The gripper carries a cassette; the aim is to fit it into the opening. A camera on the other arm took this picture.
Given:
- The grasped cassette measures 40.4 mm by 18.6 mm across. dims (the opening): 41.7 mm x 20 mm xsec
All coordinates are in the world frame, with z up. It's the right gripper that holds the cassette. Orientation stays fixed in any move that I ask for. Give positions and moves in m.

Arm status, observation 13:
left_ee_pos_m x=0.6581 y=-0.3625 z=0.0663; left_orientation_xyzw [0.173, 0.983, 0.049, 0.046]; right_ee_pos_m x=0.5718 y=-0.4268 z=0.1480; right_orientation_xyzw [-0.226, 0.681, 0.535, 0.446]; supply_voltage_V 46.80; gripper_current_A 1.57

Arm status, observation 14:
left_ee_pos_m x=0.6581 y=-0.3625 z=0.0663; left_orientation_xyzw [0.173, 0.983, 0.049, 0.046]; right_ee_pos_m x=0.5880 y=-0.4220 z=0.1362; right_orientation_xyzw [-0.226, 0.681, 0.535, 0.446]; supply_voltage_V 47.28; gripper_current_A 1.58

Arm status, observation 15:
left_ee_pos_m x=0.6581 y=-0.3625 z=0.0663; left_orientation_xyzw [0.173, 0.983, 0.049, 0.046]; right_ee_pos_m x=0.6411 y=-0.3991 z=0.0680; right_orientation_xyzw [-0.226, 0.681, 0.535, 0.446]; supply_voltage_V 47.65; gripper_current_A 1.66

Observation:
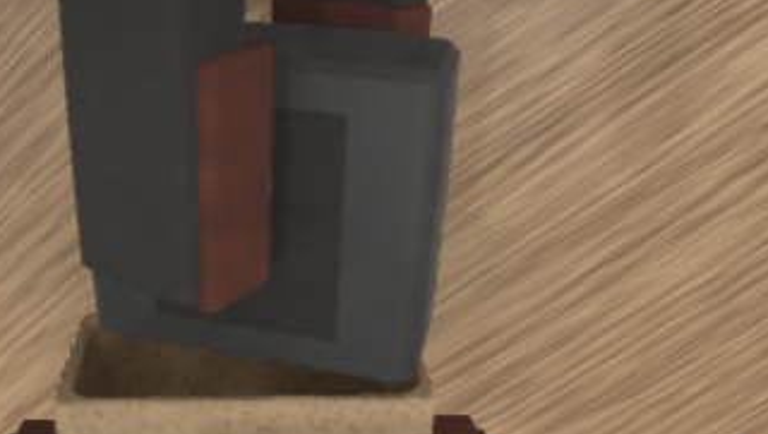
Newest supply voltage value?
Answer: 47.65 V

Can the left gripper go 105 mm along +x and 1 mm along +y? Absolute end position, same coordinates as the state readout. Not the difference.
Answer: x=0.7631 y=-0.3615 z=0.0663
